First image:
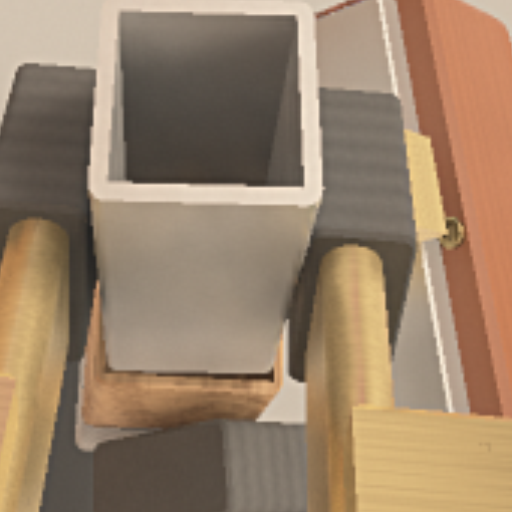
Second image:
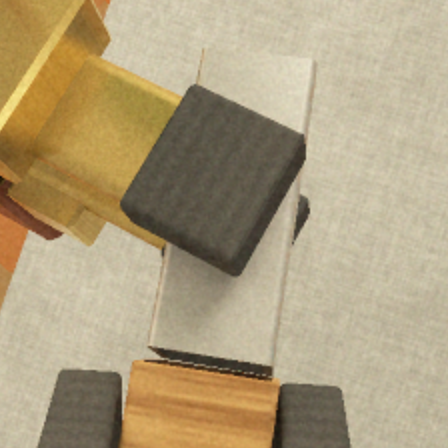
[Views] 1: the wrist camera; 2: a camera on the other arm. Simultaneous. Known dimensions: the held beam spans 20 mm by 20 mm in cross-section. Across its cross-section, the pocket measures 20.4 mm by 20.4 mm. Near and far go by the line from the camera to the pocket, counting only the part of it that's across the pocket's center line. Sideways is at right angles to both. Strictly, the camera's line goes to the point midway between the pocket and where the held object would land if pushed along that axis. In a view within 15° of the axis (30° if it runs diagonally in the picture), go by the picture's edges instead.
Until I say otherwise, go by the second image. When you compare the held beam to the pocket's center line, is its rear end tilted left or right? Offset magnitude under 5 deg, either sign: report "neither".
neither
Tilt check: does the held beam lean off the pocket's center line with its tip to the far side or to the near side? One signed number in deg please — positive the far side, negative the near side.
-6.3
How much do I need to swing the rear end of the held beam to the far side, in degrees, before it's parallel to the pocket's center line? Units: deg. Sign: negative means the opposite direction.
-6.3
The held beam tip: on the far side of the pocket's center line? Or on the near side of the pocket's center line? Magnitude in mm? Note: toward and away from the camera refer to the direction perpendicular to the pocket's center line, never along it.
Far side, 0.1 mm
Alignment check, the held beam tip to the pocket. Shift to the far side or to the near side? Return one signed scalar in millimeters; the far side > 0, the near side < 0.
-0.1
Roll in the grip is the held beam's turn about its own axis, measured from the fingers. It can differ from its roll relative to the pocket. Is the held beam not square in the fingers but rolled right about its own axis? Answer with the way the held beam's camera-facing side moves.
Yes
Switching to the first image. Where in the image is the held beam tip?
(191, 286)
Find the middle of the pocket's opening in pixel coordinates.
(191, 290)
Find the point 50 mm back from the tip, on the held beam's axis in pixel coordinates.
(206, 104)
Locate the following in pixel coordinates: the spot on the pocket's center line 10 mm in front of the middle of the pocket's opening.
(202, 263)
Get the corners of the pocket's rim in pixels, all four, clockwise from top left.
(114, 205), (270, 215), (273, 381), (104, 372)
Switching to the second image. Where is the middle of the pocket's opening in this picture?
(211, 369)
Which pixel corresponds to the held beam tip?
(212, 362)
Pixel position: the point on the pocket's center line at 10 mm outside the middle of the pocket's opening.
(220, 309)
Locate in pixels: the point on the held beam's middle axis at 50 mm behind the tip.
(258, 87)
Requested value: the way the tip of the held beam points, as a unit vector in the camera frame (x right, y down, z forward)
[-0.17, 0.95, -0.25]
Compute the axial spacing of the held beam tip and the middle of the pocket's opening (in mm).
1.3 mm
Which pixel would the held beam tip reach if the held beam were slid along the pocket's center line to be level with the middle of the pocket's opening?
(211, 369)
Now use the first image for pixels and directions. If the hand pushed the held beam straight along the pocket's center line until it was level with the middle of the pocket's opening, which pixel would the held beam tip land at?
(190, 289)
